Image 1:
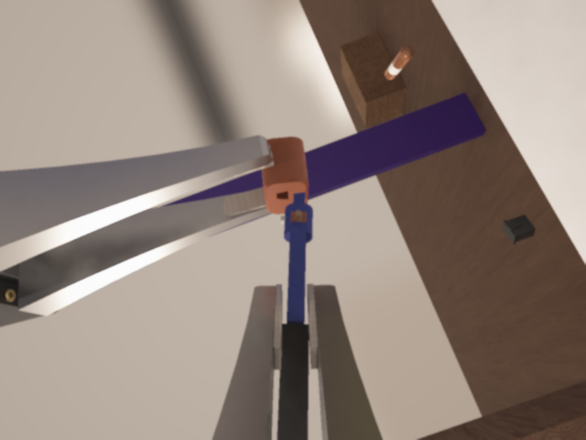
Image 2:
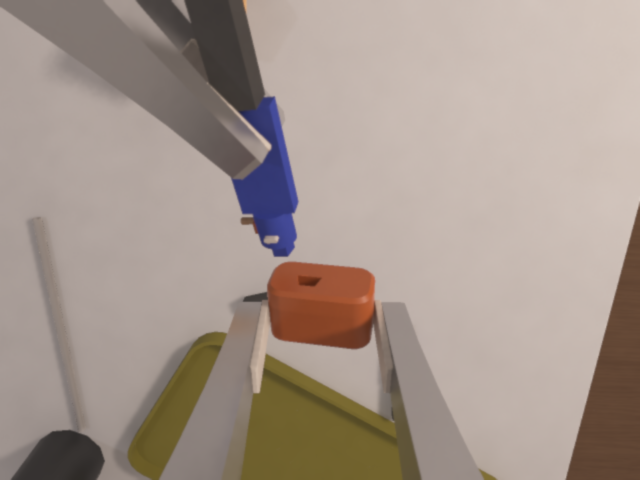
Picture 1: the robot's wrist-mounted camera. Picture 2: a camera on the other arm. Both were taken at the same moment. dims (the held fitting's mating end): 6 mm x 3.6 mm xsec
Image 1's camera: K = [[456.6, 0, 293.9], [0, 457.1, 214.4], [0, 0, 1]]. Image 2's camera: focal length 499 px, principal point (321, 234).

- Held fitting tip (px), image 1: (299, 196)
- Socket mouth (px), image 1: (282, 195)
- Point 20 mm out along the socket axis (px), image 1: (288, 253)
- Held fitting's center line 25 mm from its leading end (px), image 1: (297, 271)
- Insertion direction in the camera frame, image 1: [-0.10, -0.92, 0.38]
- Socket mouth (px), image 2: (308, 280)
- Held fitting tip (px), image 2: (282, 252)
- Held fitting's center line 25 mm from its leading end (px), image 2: (260, 170)
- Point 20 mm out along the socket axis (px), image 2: (305, 211)
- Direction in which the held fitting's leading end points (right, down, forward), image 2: [0.15, 0.77, 0.62]
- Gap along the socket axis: 4.4 mm
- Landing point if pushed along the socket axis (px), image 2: (283, 266)
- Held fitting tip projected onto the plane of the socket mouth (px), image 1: (297, 184)
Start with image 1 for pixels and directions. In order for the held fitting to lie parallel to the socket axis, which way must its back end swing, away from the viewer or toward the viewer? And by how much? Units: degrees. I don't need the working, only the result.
7° away
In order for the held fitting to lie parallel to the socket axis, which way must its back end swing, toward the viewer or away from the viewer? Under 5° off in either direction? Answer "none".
Away
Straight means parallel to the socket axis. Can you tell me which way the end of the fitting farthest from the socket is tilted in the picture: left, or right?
Left
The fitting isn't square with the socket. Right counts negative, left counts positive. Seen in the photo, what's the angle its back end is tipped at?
7°
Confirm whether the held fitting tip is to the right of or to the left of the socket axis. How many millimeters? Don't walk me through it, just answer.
5.3 mm right
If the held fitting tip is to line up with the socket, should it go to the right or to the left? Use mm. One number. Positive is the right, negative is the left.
-5.3
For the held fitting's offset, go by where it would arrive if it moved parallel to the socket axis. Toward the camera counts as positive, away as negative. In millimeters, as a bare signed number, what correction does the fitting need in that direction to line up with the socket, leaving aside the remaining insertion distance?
-7.5
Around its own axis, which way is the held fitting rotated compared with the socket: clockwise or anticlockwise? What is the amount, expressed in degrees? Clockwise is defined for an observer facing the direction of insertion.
0°
